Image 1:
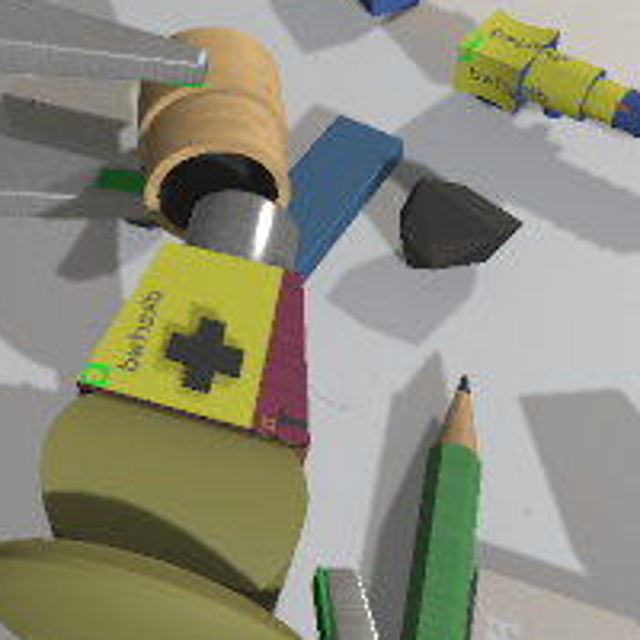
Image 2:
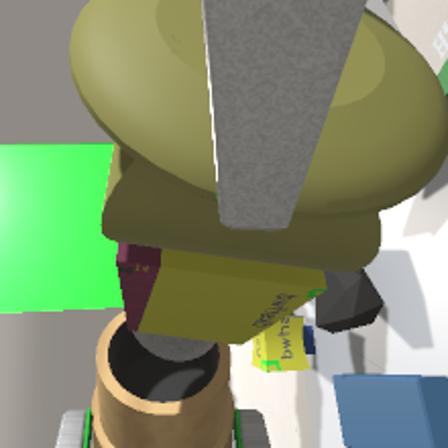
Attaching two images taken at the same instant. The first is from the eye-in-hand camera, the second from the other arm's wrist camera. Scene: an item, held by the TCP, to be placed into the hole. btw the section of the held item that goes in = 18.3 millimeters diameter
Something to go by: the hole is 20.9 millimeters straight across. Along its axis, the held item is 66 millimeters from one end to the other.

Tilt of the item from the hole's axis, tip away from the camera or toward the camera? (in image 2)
Away
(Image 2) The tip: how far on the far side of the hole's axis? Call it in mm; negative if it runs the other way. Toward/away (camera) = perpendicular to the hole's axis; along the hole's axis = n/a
4.6
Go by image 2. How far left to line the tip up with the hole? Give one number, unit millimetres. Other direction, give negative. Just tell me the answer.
1.9
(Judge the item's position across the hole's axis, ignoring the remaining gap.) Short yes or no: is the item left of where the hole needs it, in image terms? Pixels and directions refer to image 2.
No
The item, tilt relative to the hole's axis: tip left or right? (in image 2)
Left
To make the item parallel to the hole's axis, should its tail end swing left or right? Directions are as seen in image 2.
Left
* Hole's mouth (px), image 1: (217, 196)
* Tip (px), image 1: (245, 222)
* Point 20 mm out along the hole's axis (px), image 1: (225, 289)
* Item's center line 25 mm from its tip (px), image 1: (212, 357)
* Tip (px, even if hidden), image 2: (174, 314)
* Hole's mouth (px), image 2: (163, 351)
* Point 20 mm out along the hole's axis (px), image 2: (164, 266)
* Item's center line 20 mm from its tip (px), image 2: (194, 255)
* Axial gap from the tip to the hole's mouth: 4.4 mm
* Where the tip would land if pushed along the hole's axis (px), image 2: (174, 331)
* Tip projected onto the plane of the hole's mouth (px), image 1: (243, 204)
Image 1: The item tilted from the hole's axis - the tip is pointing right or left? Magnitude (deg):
Right, 17.0°
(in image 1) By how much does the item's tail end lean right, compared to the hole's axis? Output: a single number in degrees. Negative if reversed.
-17.0
